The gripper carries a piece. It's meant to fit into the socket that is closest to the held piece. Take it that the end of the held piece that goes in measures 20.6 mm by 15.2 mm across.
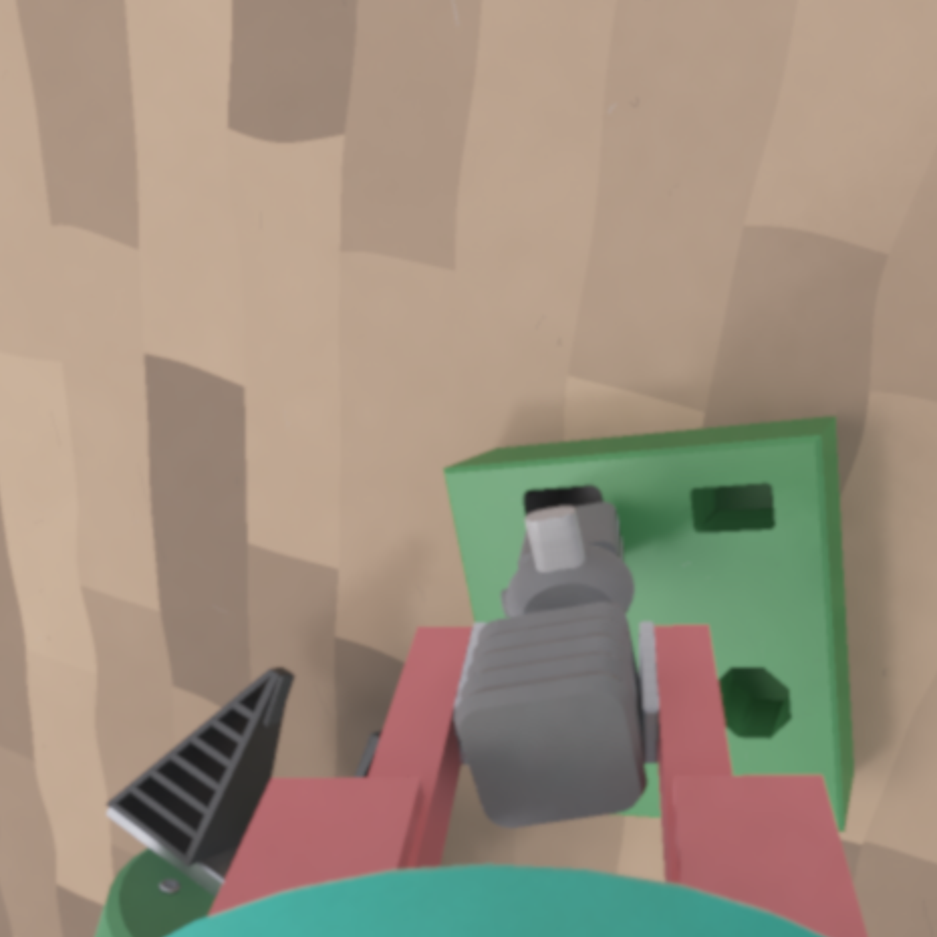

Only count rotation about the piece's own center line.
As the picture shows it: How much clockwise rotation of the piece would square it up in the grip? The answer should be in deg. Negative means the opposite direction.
+10

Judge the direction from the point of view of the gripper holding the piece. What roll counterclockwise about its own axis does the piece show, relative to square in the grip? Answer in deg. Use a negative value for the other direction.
+10
